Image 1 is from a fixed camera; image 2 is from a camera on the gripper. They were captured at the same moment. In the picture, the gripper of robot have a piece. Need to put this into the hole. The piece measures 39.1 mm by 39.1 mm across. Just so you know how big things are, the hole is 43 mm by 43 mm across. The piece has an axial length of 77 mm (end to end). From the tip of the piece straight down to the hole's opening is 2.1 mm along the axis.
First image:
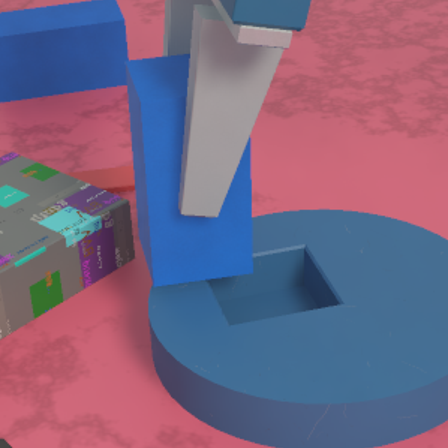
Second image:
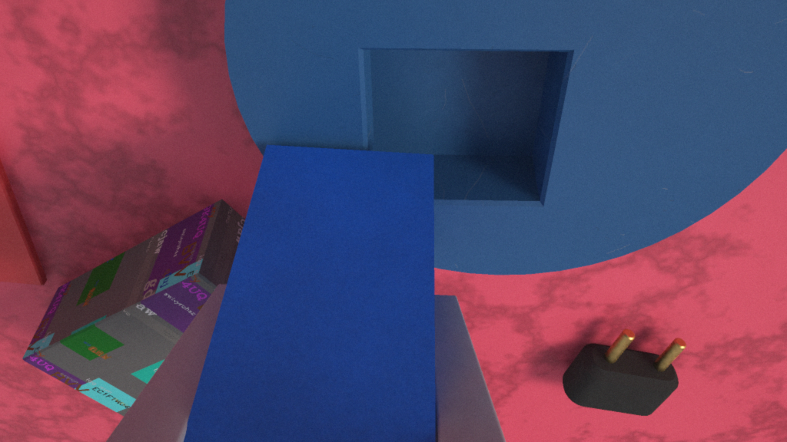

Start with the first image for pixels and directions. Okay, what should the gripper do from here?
Roll the piece 3 deg counterclockwise, as seen from its rear end. Move the piece 29 mm right and 20 mm towards the camera. Then guide it straight in.
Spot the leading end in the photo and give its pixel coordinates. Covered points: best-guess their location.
[194, 254]
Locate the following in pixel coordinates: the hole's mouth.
[268, 283]
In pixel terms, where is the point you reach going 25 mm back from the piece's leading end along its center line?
[191, 199]
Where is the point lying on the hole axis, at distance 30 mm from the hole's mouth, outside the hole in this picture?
[266, 215]
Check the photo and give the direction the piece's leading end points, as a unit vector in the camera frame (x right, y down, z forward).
[0.06, 0.85, 0.53]
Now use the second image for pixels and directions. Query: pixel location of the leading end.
[350, 210]
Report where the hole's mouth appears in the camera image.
[459, 134]
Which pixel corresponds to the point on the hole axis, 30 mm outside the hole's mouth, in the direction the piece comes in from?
[464, 226]
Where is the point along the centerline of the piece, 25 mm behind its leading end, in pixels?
[340, 285]
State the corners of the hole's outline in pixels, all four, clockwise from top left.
[362, 52], [568, 54], [540, 203], [370, 201]
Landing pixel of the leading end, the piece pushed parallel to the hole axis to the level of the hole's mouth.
[350, 204]
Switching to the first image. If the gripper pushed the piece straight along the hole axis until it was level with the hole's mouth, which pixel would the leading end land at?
[194, 258]
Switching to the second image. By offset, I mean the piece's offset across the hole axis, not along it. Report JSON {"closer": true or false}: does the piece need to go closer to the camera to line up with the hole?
{"closer": true}
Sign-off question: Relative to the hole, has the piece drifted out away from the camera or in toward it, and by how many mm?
Out away from the camera, 24 mm
